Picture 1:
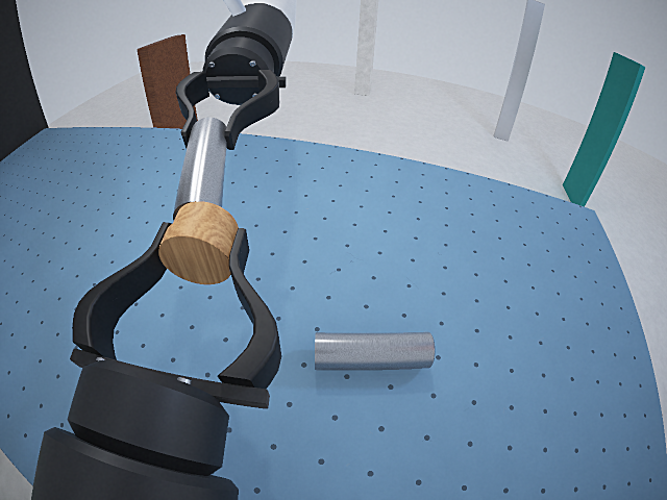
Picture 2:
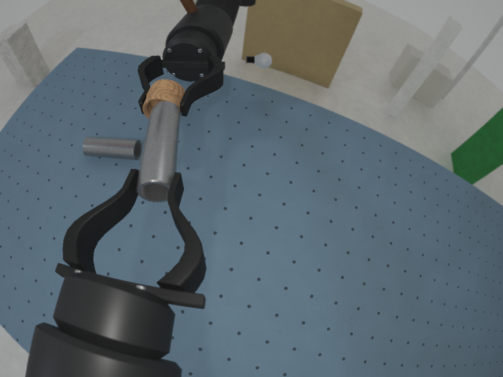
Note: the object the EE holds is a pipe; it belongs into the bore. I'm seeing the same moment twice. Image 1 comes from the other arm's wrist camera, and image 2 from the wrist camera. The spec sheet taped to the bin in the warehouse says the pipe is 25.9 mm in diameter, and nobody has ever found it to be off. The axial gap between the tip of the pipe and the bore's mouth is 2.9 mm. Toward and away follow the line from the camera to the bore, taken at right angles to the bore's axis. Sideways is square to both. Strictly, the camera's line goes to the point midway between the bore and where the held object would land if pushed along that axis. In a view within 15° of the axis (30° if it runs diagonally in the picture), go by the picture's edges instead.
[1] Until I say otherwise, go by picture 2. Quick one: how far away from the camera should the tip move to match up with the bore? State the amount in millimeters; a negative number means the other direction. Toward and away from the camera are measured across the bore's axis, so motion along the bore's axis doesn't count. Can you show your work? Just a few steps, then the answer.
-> Picture 2: tip at (165, 113), bore at (160, 112)
Picture 1: tip at (197, 218), bore at (207, 225)
Let g be the gap along the axis, d the offset away from picture 2's camera, and s the offset to the right in picture 2
s ≈ 4.9 mm
In picture 2 it looks -0.8 mm out along the axis: 0.74 g + 0.68 d - 0.01 s = -0.8
In picture 1 it looks 1.3 mm out along the axis: 0.76 g - 0.39 d - 0.52 s = 1.3
Solving: g = 2.9 mm, d = -4.2 mm
=> 4.2

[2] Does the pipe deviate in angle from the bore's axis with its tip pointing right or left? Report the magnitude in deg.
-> Left, 8 deg

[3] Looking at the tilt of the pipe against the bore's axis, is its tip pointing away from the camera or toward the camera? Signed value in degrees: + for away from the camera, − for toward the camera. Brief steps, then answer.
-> If it were straight, the pipe would be seen about 47° from end-on
It's seen about 39° from end-on
Its tail end leans 47 - 39 = 8° toward the camera, so its tip points away from the camera
=> 8

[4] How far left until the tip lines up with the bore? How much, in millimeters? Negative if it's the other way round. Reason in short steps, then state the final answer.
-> Tip at (165, 113), bore at (160, 112)
Gap along the axis ≈ 2.9 mm
Pushed straight in, it lands at (166, 111)
Its miss has a component of 5.5 px right
Scale that way ≈ 1.13 px/mm
Offset = 5.5 / 1.13 = 4.9 mm
=> 4.9
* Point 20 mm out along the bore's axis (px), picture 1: (217, 199)
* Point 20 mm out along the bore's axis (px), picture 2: (153, 128)
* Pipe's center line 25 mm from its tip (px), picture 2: (162, 133)
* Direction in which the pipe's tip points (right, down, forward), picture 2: [-0.14, -0.83, 0.54]
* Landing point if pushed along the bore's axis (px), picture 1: (195, 222)

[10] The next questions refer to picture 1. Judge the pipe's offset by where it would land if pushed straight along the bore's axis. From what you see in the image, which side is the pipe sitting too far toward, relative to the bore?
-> The left

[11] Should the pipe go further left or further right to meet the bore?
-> right
